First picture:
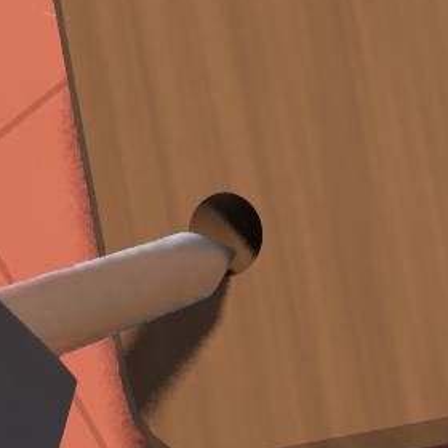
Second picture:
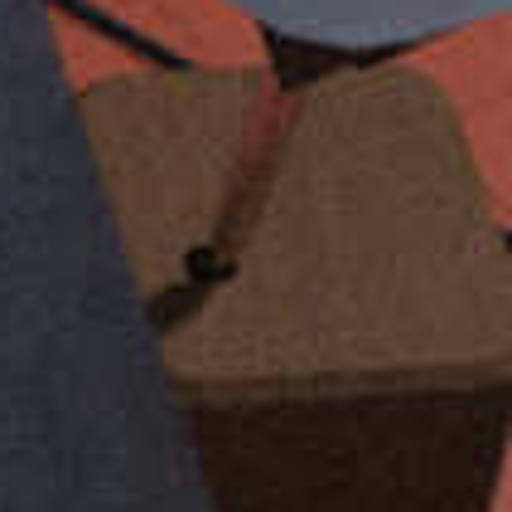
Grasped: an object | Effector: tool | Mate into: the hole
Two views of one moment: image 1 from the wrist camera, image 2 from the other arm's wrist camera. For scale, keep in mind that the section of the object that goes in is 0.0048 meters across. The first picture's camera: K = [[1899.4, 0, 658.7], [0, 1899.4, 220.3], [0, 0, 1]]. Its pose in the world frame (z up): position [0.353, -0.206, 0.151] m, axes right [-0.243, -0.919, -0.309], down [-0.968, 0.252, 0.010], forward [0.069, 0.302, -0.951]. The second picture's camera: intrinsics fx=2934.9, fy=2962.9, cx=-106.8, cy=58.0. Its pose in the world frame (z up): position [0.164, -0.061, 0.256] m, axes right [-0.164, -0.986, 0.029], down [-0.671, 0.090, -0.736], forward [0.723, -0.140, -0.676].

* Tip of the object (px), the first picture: x=231, y=252
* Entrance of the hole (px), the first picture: x=225, y=234
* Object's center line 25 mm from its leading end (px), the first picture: x=59, y=312
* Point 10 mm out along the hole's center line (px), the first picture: x=146, y=237
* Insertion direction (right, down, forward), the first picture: [0.31, -0.01, 0.95]
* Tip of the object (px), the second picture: x=216, y=271
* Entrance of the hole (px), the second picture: x=210, y=263
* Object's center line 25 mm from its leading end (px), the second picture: x=272, y=123
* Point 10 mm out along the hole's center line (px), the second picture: x=219, y=196
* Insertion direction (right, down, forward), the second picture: [-0.03, 0.74, 0.68]
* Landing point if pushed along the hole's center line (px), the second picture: x=215, y=272
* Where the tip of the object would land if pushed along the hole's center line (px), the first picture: x=233, y=252
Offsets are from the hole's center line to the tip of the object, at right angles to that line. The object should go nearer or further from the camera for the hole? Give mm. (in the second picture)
Further, 1.2 mm.
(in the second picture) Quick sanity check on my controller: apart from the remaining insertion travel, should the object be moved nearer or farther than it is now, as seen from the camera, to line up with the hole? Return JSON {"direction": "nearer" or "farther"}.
{"direction": "farther"}
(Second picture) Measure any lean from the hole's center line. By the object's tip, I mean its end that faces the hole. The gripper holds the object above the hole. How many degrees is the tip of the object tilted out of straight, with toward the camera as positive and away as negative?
-6°
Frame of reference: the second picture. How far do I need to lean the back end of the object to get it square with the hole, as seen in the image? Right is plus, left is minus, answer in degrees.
-8°
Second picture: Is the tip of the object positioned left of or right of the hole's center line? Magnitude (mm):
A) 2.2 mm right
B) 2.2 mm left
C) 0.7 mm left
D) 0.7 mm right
D
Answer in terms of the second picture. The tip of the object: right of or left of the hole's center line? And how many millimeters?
Right, 0.7 mm
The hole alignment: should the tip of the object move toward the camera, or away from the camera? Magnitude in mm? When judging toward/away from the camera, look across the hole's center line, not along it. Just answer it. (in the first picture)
Away, 0.6 mm
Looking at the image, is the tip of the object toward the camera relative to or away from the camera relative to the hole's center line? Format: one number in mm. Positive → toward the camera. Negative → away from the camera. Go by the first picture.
0.6
